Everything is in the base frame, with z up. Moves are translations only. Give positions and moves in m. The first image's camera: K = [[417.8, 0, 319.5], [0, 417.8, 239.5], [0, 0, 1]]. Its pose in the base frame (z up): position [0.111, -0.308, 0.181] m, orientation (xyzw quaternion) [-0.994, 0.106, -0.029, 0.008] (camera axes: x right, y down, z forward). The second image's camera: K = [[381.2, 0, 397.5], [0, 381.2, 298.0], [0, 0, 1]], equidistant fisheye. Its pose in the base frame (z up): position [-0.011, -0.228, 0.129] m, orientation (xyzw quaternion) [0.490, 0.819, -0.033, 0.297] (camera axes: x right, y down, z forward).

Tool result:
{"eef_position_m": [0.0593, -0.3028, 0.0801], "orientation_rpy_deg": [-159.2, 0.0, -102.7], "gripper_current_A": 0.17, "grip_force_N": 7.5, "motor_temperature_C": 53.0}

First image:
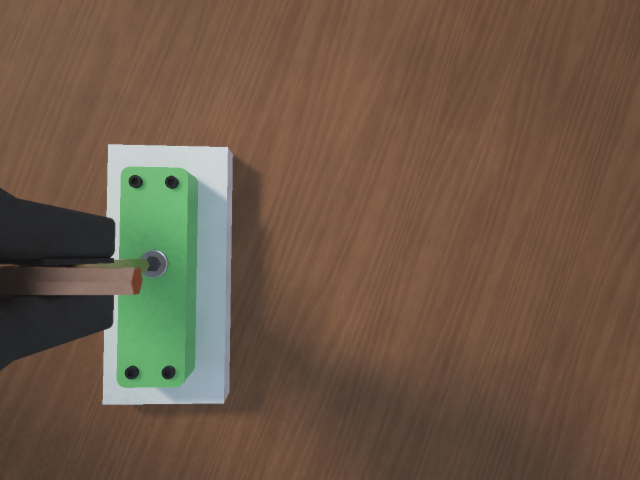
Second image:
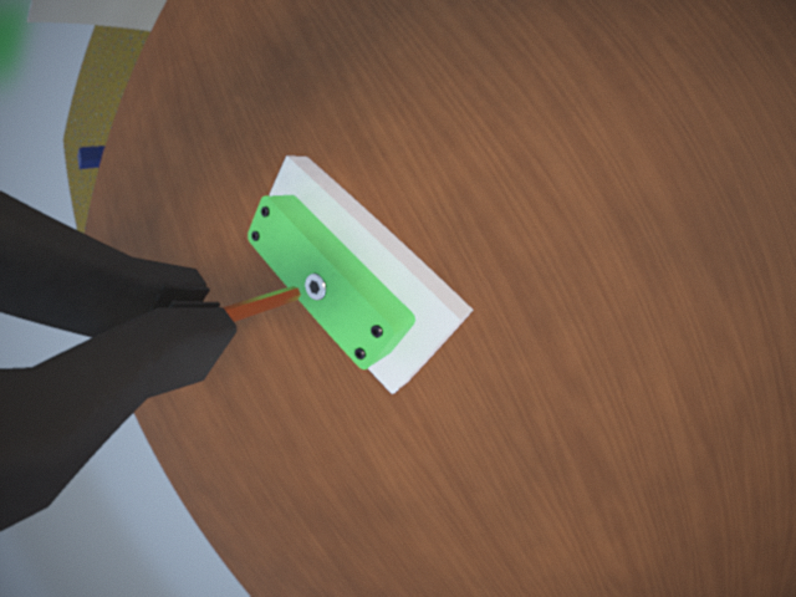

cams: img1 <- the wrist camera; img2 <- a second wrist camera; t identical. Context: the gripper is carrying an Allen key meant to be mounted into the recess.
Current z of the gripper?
0.0801 m
